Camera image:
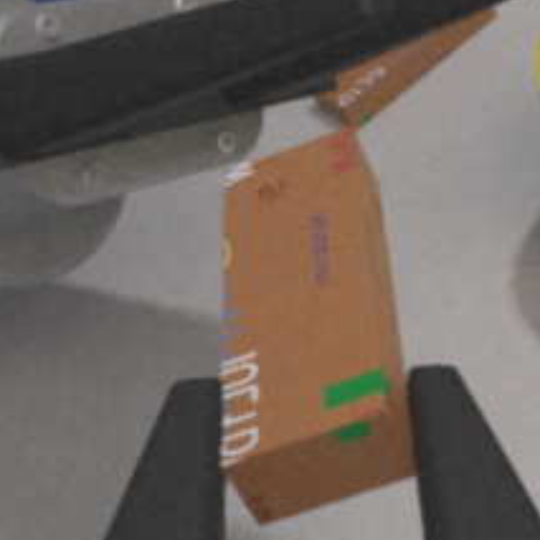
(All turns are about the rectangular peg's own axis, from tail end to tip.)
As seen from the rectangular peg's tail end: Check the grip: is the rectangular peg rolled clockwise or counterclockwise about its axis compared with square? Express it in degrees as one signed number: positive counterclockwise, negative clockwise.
20
